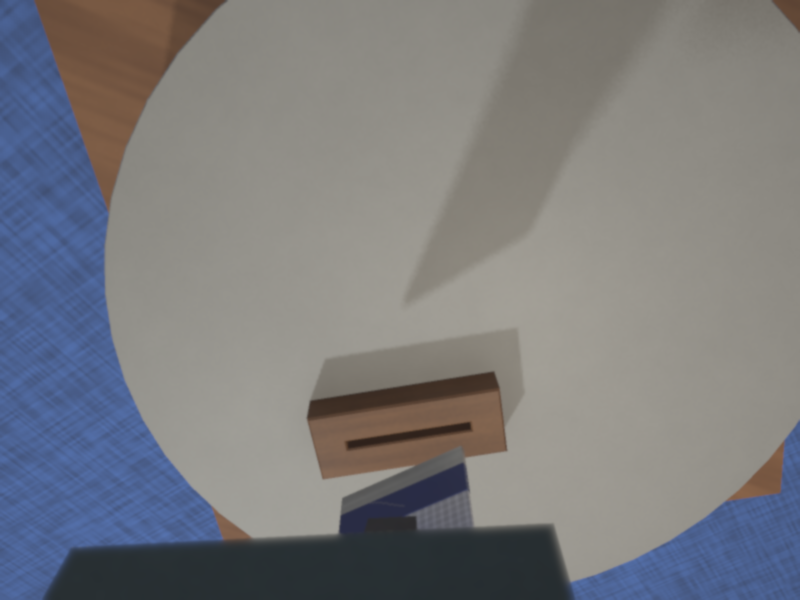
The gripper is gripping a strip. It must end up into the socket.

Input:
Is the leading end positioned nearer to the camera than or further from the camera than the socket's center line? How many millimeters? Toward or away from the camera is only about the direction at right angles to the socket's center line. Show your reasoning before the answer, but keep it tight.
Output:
Leading end at [401, 474], socket at [408, 436]
Gap along the axis ≈ 13.0 mm
Pushed straight in, it lands at [399, 429]
Its miss has a component of 7.0 px nearer to the camera
Scale that way ≈ 4.52 px/mm
Offset = 7.0 / 4.52 = 1.5 mm
Final answer: 1.5 mm nearer
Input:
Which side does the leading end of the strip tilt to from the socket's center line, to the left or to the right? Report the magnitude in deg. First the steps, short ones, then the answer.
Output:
Leading end at [401, 474]
10 mm back along its center line: [402, 519]
If it were straight, that would be at [404, 516]
The difference has a component of 1.9 px to the left
At about 6.53 px/mm, that's 1.9 / 6.53 = 0.3 mm
Its rear end leans asin(0.3 / 10) = 2° that way, so its leading end points to the right
Final answer: 2° right
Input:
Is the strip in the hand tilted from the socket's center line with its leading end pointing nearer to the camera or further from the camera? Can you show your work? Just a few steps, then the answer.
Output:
Leading end at [401, 474]
10 mm back along its center line: [402, 519]
If it were straight, that would be at [404, 516]
The difference has a component of 3.1 px further from the camera
At about 5.16 px/mm, that's 3.1 / 5.16 = 0.6 mm
Its rear end leans asin(0.6 / 10) = 3° that way, so its leading end points nearer to the camera
Final answer: nearer
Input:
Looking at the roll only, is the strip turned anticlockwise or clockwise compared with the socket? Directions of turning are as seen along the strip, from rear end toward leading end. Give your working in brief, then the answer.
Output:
Across its leading end, its midline runs from [343, 499] to [462, 447]
Matched to the socket, that would run from [335, 483] to [469, 465]
So it's rolled about 20° anticlockwise
Final answer: anticlockwise
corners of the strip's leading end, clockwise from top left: [342, 497], [461, 445], [464, 450], [345, 501]
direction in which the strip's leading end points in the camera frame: [0.00, -0.45, 0.90]
